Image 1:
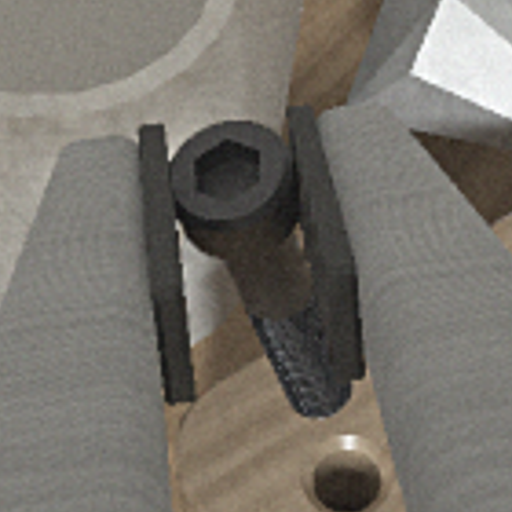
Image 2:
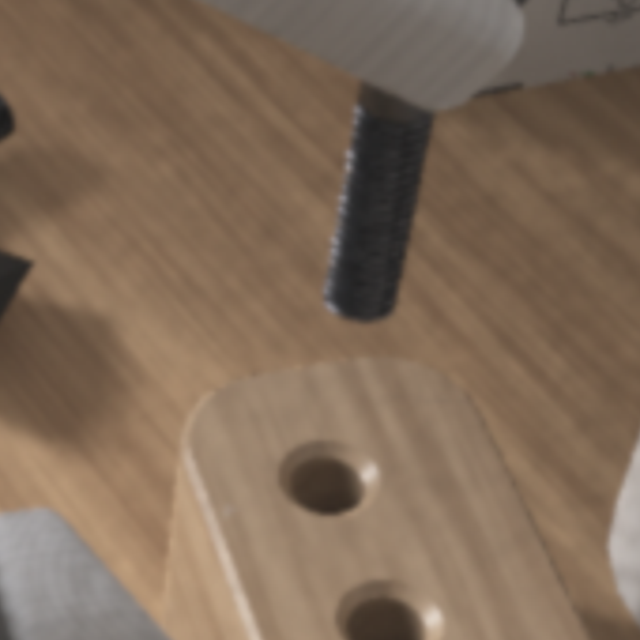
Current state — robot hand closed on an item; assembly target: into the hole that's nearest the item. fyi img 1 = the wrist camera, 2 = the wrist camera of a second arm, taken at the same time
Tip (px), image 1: (320, 389)
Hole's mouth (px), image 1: (346, 476)
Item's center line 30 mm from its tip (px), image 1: (244, 211)
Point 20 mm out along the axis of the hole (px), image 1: (346, 378)
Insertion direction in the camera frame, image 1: [0.00, 0.56, 0.83]
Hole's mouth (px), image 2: (328, 478)
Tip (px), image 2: (359, 302)
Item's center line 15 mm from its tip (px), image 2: (389, 140)
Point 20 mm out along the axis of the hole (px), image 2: (359, 314)
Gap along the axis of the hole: 19.0 mm
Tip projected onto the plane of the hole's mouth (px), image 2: (329, 458)
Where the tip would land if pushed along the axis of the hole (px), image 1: (322, 481)
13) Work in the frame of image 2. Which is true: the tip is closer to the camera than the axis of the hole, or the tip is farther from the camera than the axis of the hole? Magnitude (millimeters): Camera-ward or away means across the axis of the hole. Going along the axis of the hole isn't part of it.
Farther, 2.3 mm
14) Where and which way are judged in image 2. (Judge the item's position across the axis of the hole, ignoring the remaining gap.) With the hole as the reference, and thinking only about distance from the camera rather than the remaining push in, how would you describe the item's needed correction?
Closer to the camera
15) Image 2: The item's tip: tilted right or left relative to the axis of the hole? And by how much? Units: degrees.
0 degrees
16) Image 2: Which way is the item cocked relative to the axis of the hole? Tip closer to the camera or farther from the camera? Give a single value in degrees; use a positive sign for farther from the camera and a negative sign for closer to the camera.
-10
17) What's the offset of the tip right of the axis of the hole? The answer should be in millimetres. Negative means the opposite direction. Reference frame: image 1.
-2.3
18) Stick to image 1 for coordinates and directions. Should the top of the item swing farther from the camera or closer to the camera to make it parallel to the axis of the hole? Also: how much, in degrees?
Farther, 1 degree
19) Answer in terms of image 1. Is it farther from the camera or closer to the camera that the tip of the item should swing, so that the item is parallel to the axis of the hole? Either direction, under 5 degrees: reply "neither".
neither
